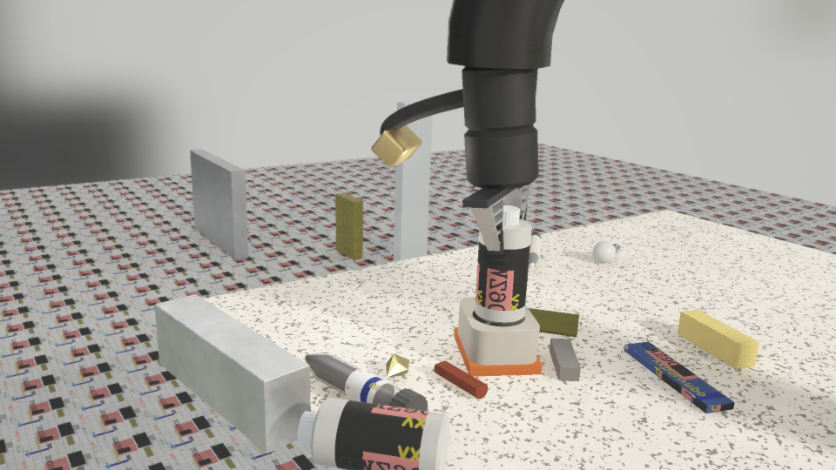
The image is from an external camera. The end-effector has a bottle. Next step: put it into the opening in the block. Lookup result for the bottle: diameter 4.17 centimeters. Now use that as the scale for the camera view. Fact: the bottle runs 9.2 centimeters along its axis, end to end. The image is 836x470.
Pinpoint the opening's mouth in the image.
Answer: (498, 315)
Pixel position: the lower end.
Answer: (499, 314)
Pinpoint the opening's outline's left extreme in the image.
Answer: (472, 313)
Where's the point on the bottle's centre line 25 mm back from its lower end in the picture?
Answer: (501, 286)
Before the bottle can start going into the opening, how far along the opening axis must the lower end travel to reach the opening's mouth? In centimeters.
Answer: 0.1 cm
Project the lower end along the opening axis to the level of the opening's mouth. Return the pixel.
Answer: (499, 315)
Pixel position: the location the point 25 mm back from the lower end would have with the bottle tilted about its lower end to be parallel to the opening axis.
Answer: (501, 286)
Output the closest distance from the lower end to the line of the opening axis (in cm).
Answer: 0.1
